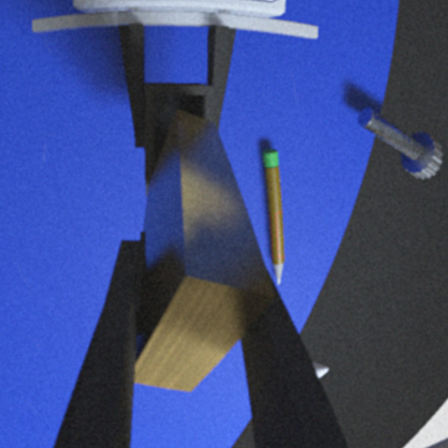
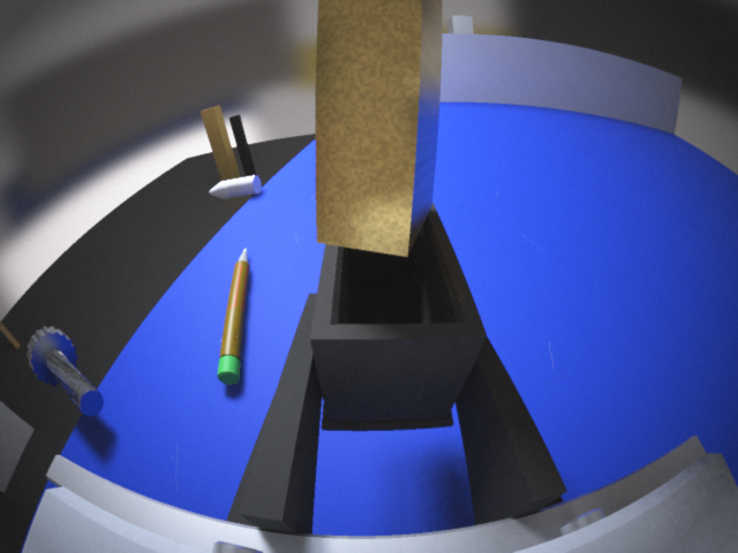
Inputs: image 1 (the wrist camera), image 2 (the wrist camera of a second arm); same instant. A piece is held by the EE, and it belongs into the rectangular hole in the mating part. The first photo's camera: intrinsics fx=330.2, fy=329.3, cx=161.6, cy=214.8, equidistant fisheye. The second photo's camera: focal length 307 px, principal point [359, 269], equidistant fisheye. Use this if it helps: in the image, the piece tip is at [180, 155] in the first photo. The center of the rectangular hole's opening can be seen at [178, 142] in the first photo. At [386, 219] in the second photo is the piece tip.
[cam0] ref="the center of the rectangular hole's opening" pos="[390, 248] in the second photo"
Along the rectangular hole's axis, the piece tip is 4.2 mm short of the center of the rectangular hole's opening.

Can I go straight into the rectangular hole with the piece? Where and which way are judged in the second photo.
Not yet. Tilt the piece's rear end 12 degrees toward the camera, pivoting on its leading end. Roll it 19 degrees counterclockwise, as seen from its rear end. Move the piece 5 mm toward the camera. Then slide it straight in.

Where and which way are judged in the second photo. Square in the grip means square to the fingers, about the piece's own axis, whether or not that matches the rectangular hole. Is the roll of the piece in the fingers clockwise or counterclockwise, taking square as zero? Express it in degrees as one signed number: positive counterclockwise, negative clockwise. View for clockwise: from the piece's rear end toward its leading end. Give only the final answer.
-19

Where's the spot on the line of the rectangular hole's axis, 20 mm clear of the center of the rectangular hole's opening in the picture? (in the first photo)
[181, 151]

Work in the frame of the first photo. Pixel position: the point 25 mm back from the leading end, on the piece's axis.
[181, 186]

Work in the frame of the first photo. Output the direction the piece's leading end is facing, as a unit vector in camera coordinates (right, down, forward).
[0.03, -0.55, 0.83]

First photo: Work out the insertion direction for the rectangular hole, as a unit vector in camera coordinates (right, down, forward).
[-0.01, -0.38, 0.93]

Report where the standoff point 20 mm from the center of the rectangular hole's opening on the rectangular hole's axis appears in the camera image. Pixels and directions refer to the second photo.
[394, 151]

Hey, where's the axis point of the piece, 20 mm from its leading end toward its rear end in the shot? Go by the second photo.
[391, 121]

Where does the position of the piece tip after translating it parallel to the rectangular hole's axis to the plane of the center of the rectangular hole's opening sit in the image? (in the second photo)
[386, 236]

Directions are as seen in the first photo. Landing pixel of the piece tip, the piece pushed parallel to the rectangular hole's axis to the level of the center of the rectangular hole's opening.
[179, 153]

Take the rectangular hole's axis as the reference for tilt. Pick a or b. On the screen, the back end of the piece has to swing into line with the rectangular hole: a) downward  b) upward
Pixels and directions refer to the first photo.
b

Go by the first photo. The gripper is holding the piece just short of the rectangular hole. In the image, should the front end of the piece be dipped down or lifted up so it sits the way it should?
down
